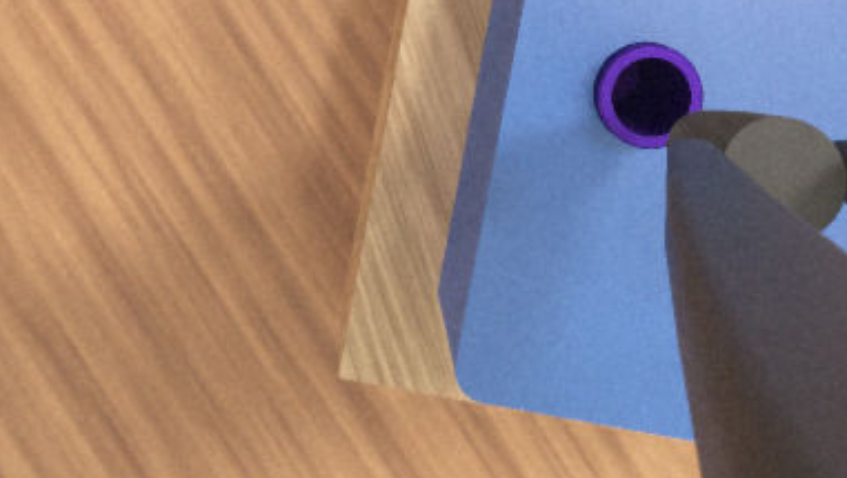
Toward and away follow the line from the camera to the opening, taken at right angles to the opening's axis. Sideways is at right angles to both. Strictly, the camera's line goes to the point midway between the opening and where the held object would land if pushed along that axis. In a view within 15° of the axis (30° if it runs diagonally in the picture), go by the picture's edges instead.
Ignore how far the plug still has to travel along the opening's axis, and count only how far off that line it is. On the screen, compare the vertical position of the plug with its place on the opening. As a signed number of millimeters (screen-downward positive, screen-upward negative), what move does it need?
-2 mm
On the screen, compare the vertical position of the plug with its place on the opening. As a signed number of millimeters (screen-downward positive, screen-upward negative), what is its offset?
+2 mm
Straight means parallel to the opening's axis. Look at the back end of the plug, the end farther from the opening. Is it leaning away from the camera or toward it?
Toward it
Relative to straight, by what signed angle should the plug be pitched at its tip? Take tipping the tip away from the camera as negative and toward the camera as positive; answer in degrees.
+7°
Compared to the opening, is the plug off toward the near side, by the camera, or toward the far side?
Toward the far side, 2 mm.
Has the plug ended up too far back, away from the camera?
Yes
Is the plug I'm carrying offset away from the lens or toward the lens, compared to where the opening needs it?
It's offset away from the lens.
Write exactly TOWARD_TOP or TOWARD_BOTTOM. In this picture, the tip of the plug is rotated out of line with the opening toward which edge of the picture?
TOWARD_BOTTOM
